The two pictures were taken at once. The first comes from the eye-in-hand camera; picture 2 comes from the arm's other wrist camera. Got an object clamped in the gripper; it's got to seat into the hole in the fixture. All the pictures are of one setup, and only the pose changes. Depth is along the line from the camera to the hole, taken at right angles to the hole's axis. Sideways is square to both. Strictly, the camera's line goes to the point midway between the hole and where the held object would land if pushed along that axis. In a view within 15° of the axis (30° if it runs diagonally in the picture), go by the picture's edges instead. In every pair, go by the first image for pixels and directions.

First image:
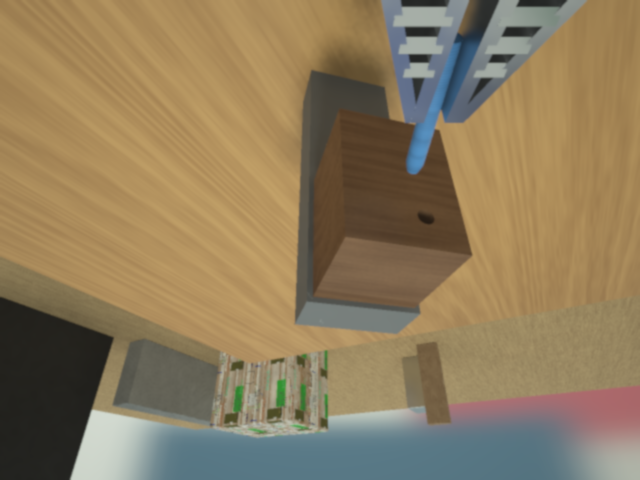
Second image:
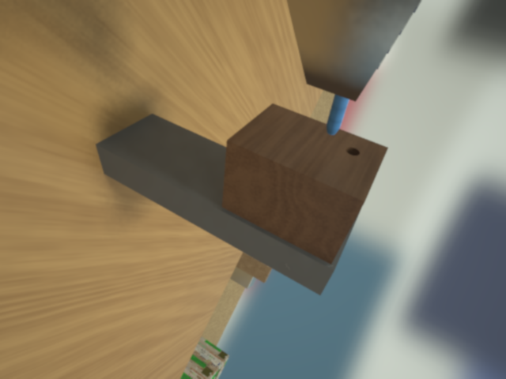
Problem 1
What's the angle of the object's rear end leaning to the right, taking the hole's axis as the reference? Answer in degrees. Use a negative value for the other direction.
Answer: -12
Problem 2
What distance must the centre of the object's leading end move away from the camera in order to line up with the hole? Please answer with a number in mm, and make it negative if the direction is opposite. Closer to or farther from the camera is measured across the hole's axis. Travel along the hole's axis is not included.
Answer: -3.2
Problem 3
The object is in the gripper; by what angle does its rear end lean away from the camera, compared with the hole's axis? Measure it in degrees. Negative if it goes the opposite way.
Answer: -9
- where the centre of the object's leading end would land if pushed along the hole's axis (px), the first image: (400, 189)
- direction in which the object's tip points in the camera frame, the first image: [0.00, 0.55, 0.83]

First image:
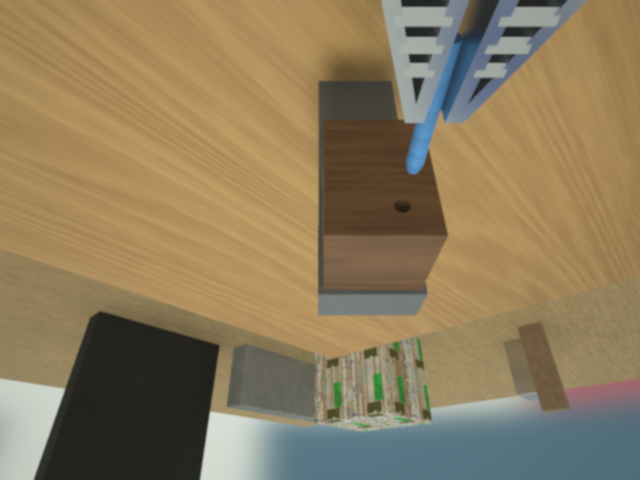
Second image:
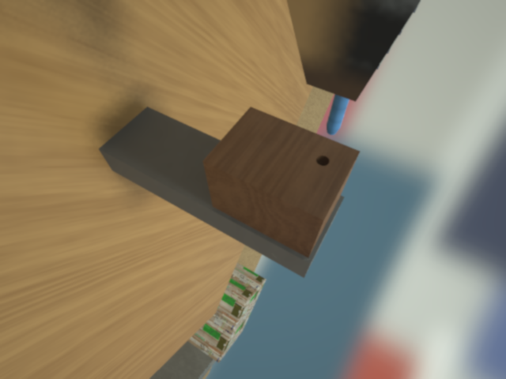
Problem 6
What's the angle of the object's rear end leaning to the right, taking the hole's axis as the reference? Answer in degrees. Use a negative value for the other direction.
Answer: 0
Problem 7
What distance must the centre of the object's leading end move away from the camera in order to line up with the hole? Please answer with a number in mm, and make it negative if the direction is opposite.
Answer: 0.0
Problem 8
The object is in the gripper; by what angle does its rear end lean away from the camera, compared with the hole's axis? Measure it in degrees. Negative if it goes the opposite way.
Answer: 0
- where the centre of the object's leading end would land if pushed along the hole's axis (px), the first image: (402, 206)
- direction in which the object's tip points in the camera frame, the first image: [0.00, 0.55, 0.83]

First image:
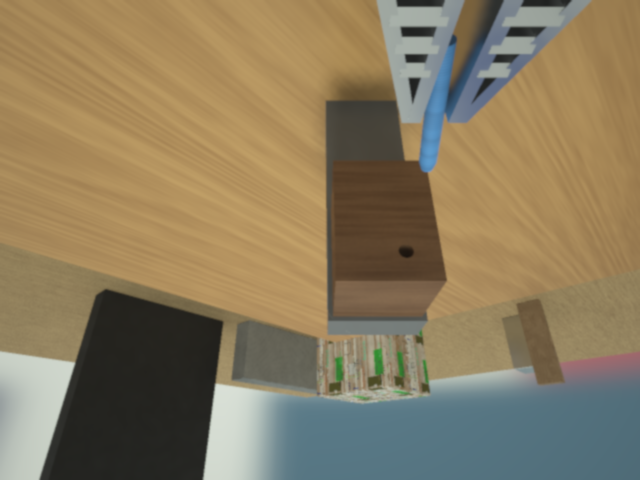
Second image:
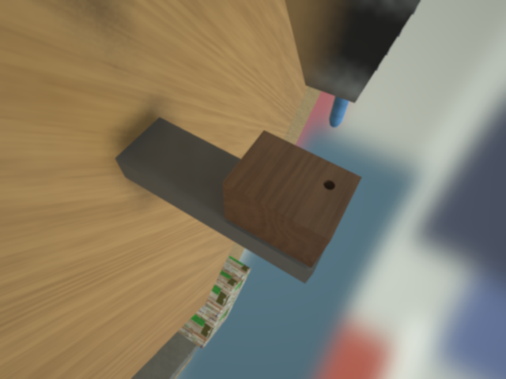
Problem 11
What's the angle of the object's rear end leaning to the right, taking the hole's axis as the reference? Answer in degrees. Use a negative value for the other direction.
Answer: -8
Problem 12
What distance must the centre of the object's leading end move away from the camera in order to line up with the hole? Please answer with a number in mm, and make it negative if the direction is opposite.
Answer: -6.6
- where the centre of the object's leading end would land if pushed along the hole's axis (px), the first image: (404, 231)
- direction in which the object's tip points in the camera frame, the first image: [0.14, 0.52, 0.84]

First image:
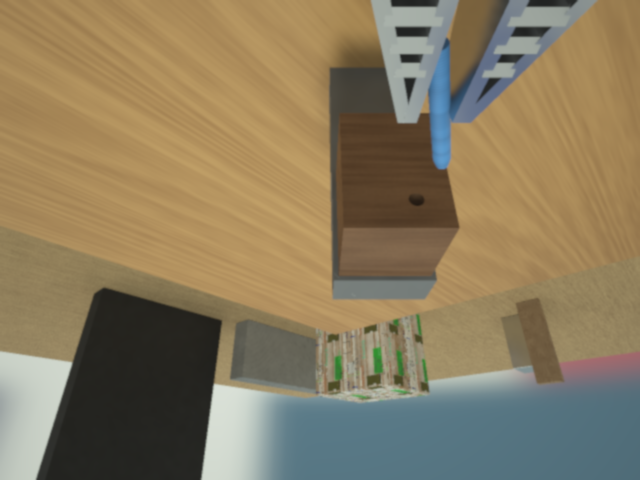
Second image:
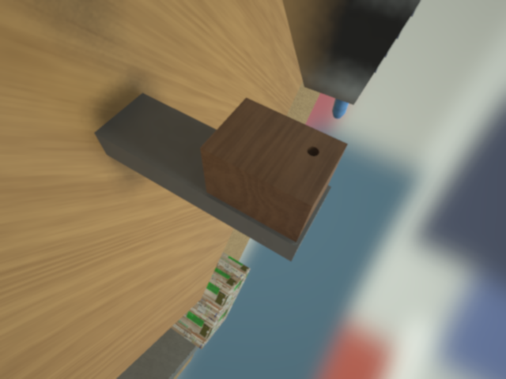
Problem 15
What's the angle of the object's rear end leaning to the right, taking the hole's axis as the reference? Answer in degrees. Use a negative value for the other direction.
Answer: -15
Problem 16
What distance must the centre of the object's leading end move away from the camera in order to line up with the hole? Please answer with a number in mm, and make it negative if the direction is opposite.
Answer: 2.3
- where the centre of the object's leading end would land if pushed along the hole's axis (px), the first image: (424, 208)
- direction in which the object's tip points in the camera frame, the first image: [0.29, 0.48, 0.83]

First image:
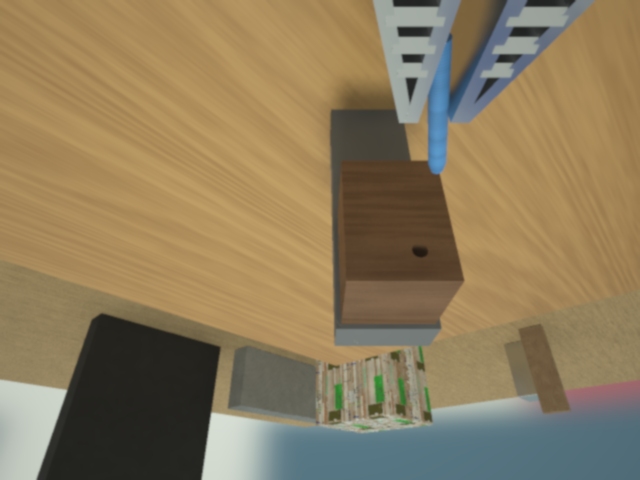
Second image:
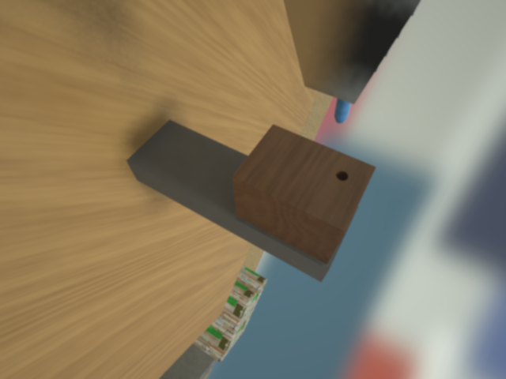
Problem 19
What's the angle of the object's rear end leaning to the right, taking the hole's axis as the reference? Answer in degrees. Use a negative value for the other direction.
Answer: -13
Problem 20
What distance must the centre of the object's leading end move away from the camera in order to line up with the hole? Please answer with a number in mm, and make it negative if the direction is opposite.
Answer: -6.4
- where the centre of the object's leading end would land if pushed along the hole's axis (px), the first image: (415, 230)
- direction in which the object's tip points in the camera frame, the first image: [0.23, 0.56, 0.80]

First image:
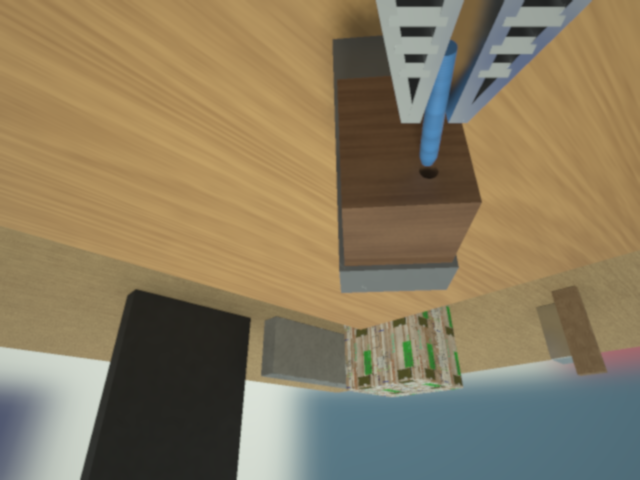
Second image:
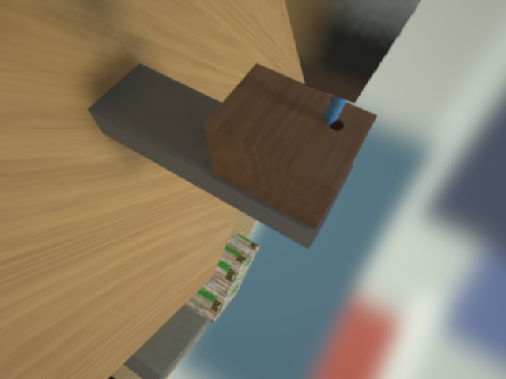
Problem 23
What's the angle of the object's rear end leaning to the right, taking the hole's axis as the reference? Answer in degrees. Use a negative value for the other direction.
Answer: -3
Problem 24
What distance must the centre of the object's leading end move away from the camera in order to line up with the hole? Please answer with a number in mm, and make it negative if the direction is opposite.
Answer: -2.8
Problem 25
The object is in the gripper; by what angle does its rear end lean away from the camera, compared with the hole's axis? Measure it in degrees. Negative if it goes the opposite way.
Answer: -6
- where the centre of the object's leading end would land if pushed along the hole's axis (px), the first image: (427, 162)
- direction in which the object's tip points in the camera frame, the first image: [0.16, 0.42, 0.90]
